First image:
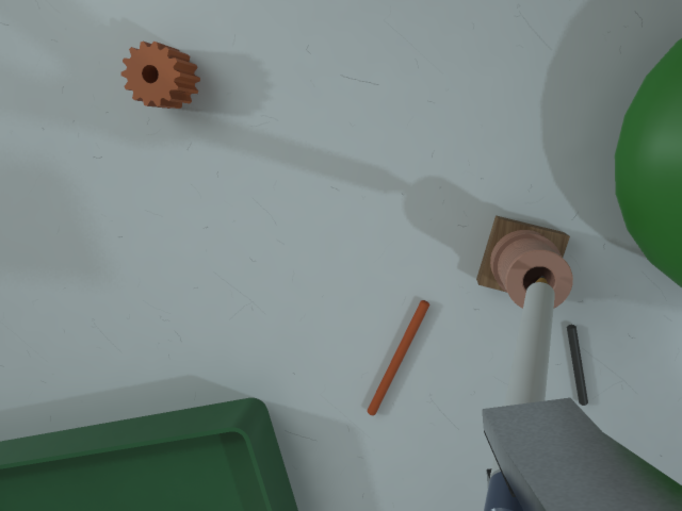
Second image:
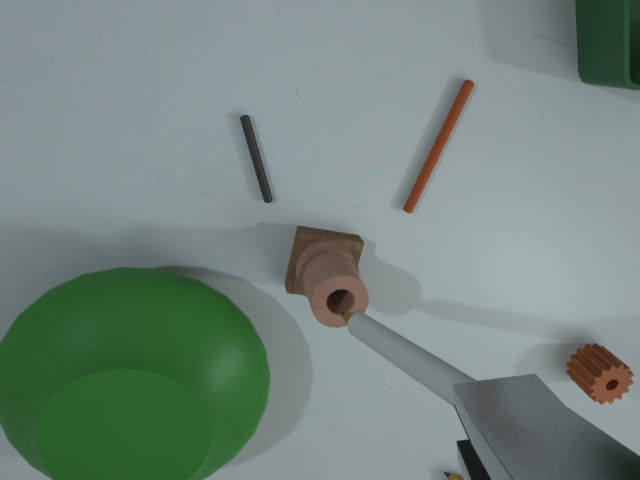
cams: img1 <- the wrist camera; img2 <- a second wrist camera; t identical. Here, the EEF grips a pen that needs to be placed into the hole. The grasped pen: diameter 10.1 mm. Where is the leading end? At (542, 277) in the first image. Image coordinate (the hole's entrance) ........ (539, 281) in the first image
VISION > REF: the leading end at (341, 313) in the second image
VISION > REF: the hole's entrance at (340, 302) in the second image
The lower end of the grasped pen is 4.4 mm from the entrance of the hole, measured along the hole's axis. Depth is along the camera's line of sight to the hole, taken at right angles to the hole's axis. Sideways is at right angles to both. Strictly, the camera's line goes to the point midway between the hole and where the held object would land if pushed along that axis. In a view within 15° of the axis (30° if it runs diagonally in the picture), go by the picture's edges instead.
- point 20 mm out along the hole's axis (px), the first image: (550, 295)
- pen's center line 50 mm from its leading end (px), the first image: (533, 342)
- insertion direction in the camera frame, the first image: [0.15, -0.22, 0.96]
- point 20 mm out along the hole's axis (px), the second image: (350, 325)
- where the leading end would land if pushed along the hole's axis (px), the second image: (339, 308)
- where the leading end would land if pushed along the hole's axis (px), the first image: (540, 274)

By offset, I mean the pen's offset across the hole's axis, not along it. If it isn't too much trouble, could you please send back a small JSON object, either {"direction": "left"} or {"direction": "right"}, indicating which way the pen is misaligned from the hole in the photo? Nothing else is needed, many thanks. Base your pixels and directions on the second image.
{"direction": "left"}

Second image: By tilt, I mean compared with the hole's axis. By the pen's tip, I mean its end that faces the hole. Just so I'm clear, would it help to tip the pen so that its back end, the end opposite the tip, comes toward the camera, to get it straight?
No

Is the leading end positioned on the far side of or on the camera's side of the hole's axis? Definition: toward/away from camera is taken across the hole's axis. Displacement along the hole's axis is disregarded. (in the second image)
far side

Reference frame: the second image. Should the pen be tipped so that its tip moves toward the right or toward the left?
Its tip should move toward the right.
